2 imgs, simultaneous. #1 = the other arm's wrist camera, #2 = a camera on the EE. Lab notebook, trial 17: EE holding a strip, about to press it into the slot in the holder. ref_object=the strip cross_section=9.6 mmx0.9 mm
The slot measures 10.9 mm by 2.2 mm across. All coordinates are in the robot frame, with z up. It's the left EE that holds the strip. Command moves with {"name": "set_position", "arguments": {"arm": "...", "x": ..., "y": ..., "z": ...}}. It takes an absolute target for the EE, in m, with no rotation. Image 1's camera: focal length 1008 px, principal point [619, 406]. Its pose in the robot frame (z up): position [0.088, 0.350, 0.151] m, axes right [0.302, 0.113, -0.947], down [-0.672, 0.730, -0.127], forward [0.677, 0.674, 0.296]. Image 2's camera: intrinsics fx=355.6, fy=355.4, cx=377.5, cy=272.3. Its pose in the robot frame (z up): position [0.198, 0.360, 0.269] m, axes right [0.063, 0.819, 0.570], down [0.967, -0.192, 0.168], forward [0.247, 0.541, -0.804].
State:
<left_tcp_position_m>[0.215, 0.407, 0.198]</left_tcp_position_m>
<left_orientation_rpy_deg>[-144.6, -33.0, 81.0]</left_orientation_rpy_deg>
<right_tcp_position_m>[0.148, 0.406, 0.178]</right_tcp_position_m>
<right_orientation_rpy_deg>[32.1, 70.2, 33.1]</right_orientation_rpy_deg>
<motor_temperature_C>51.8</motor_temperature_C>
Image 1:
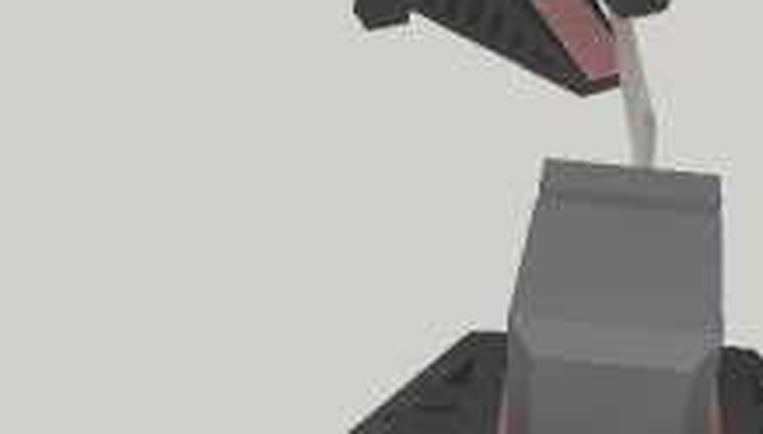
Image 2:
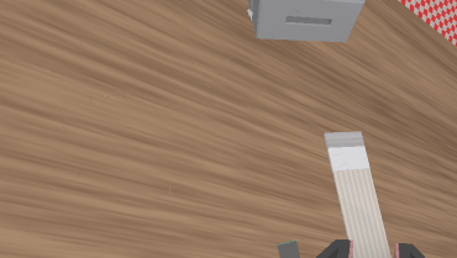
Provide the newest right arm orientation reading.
[32.1, 70.2, 33.1]
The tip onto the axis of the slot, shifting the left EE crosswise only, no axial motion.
{"name": "set_position", "arguments": {"arm": "left", "x": 0.215, "y": 0.404, "z": 0.199}}
